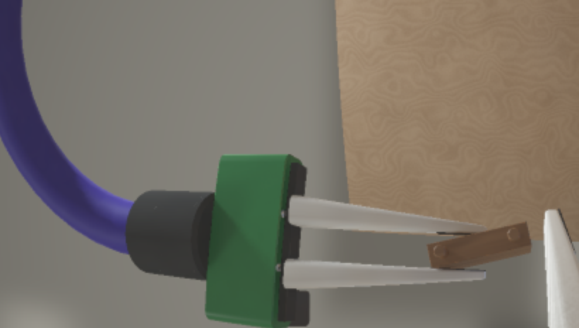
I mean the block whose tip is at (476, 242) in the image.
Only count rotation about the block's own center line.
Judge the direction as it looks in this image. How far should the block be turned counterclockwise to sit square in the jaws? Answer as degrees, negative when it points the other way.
-15.4

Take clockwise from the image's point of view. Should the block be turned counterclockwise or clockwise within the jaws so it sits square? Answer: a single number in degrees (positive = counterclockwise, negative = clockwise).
-15.4
